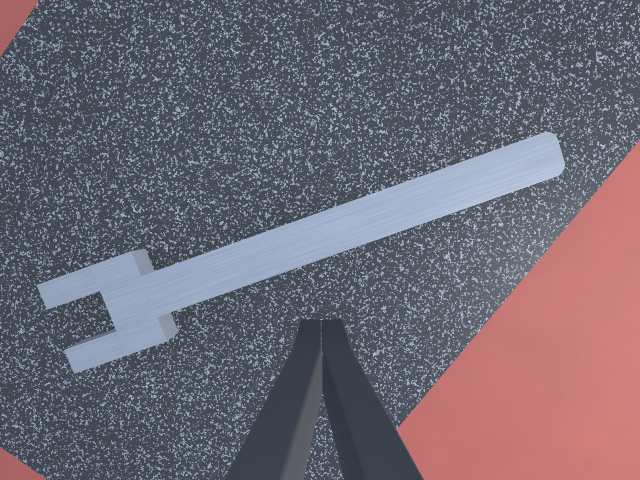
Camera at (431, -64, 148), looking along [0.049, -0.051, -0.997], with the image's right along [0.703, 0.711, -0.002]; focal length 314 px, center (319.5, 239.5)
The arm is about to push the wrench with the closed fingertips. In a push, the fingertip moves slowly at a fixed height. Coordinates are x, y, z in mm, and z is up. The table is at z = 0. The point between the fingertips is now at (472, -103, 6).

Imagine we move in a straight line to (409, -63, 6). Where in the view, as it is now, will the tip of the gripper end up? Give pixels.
(286, 182)

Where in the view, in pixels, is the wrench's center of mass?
(281, 249)

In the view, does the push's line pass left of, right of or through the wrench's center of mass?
Right of it

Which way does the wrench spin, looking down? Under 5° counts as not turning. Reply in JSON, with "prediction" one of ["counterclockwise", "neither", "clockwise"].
{"prediction": "counterclockwise"}
